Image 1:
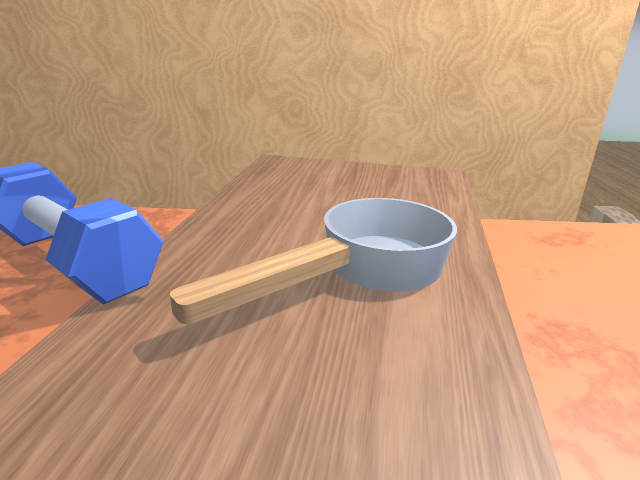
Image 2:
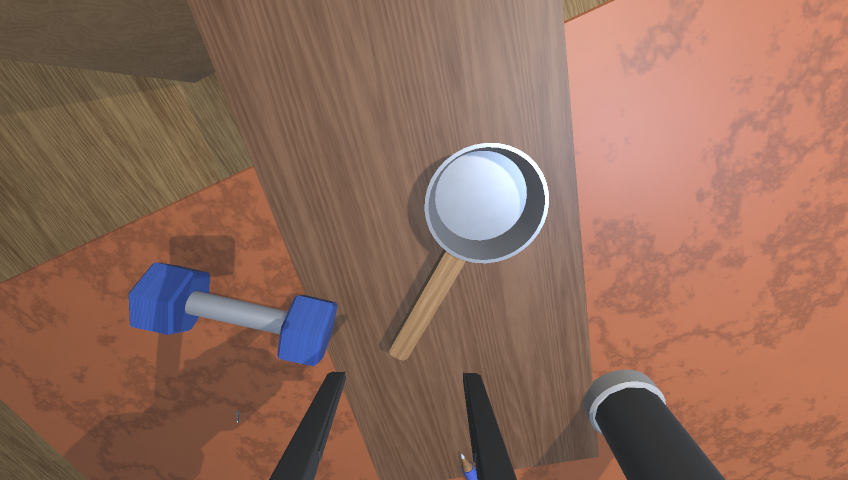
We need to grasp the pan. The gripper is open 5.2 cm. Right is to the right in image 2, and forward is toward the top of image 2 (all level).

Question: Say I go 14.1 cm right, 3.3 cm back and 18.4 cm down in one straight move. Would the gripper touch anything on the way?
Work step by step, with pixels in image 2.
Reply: Path of the gripper's tip: [404, 375] to [562, 267]
Height above the table: 21.4 cm to 3.0 cm
Nothing is in the way.
Answer: No.
